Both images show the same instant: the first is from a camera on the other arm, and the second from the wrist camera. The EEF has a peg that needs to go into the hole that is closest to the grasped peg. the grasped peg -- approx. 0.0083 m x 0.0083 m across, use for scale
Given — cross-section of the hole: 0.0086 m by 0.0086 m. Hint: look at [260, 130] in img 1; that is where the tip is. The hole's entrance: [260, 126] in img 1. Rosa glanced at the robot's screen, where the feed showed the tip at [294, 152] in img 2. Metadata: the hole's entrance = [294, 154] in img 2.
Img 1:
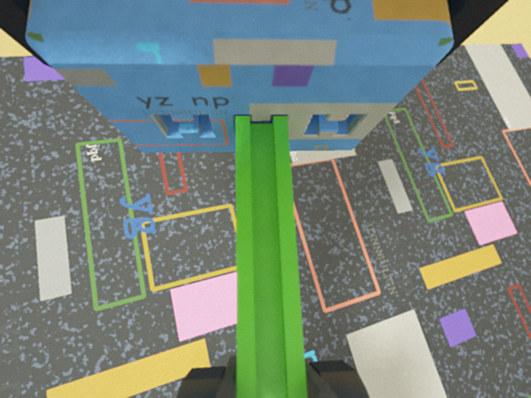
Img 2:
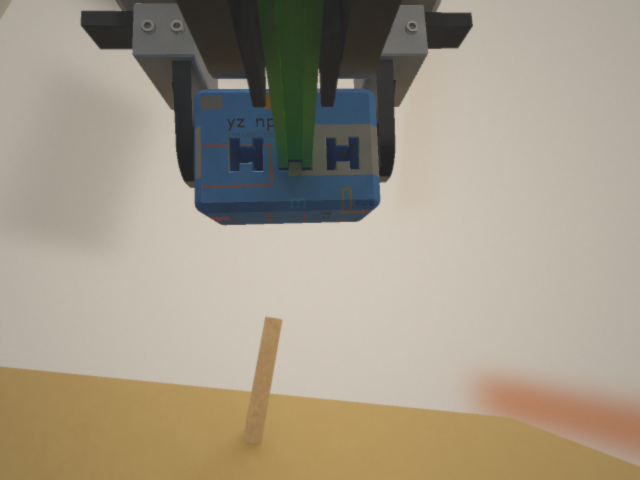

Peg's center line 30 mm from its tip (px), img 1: [267, 315]
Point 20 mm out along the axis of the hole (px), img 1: [263, 242]
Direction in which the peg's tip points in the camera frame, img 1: [-0.04, -0.95, 0.31]
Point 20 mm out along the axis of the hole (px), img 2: [293, 121]
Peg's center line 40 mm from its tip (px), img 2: [291, 30]
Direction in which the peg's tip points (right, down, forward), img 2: [-0.06, 0.22, 0.97]
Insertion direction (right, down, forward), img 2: [-0.06, 0.09, 0.99]
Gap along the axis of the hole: 0.7 mm
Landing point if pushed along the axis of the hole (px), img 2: [295, 153]
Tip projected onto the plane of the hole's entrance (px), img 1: [260, 126]
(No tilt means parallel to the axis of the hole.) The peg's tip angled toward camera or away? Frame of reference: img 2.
toward
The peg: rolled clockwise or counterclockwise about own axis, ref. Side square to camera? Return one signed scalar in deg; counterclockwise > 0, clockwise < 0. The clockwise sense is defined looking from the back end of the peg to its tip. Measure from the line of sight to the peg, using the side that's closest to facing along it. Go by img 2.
0
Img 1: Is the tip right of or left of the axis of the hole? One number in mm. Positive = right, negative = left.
0.1
